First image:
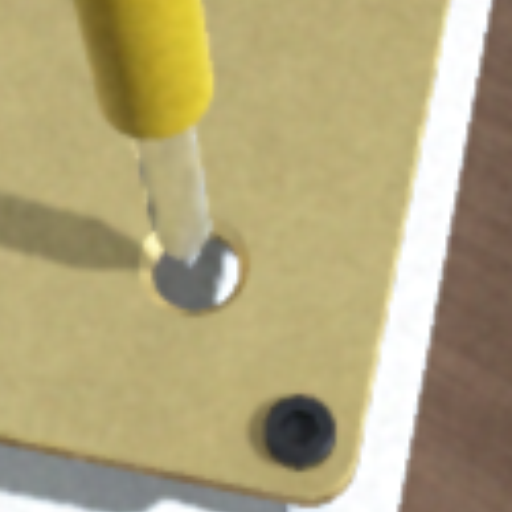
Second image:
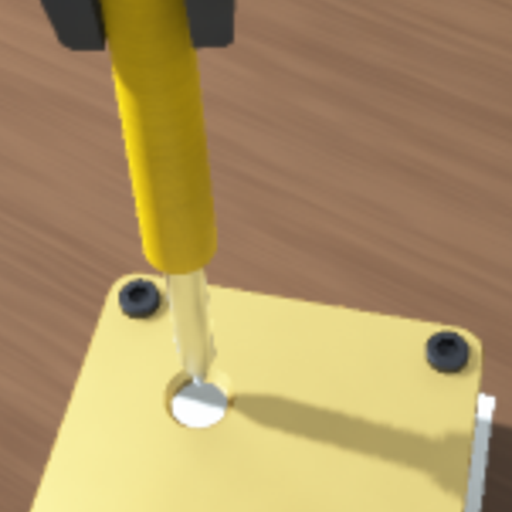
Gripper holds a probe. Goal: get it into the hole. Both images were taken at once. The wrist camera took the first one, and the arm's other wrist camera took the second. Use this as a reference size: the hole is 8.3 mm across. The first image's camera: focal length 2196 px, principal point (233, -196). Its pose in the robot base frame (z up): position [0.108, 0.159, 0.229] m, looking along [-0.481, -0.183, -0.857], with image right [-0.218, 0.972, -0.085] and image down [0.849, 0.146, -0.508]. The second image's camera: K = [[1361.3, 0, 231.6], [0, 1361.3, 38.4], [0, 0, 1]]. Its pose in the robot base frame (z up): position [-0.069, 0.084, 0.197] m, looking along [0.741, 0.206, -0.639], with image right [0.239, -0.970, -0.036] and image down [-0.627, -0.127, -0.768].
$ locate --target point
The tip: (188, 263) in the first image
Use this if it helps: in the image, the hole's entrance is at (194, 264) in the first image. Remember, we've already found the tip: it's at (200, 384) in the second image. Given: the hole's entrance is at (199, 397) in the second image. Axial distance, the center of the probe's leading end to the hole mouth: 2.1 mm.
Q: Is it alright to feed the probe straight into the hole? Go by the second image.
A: Yes. It's lined up and straight, so guide it straight in.
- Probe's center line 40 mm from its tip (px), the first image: (147, 54)
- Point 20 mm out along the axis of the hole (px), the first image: (176, 170)
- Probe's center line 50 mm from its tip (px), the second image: (169, 167)
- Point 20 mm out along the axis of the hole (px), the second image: (188, 321)
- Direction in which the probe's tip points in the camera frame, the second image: [0.06, 0.71, 0.71]
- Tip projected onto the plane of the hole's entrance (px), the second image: (201, 392)
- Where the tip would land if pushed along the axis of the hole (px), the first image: (190, 272)
